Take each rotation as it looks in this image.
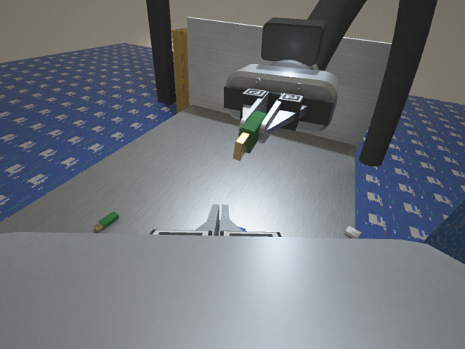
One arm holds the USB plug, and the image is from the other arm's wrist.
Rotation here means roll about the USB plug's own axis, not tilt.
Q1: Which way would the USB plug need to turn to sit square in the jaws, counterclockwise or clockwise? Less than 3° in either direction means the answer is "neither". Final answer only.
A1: Counterclockwise
